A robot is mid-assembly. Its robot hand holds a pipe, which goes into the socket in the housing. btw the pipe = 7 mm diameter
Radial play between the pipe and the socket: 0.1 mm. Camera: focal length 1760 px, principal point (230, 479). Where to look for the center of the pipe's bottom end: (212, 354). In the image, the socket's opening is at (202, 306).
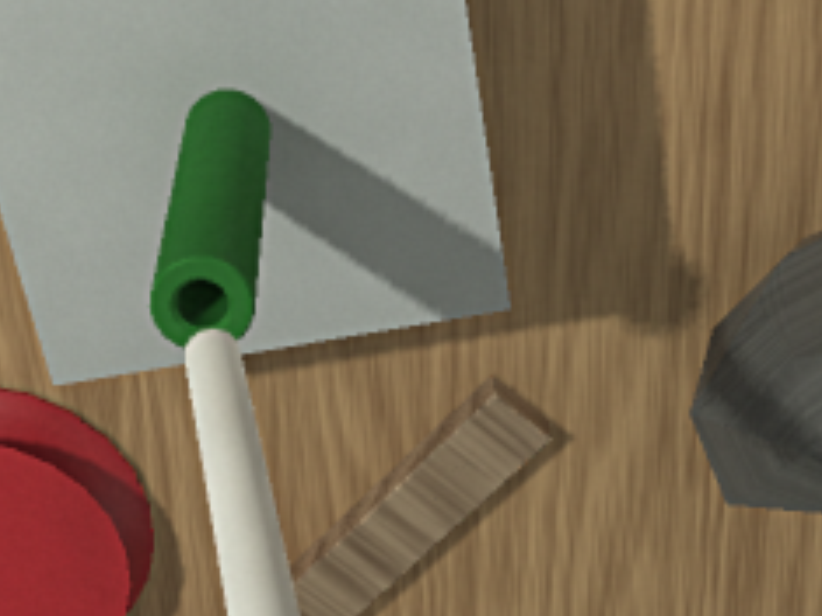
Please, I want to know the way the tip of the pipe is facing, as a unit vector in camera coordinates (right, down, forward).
[-0.10, -0.52, 0.85]

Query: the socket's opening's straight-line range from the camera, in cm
24.0 cm

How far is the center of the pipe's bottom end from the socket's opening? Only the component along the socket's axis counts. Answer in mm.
20 mm

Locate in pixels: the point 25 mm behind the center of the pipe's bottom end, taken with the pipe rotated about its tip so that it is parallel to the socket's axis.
(198, 458)

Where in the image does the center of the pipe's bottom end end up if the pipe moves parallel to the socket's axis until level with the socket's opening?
(221, 284)

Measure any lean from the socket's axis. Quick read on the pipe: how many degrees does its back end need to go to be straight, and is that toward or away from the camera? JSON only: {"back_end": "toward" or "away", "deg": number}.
{"back_end": "away", "deg": 2}

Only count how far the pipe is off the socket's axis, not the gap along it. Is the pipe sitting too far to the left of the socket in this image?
No

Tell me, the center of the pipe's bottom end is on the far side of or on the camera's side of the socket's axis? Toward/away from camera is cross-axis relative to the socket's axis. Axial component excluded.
Camera's side
